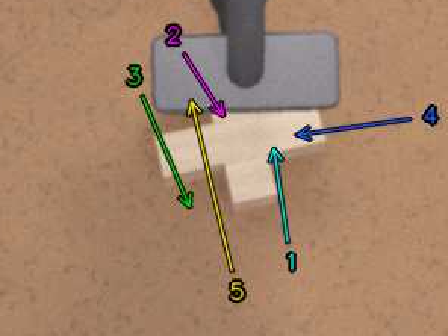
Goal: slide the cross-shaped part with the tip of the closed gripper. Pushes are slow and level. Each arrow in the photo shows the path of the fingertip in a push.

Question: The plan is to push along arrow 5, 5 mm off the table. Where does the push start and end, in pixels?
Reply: From (231, 271) to (191, 101)

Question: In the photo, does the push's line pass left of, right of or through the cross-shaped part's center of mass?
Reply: Left of it

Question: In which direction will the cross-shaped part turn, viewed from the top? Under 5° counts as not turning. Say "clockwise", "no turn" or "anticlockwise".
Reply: clockwise
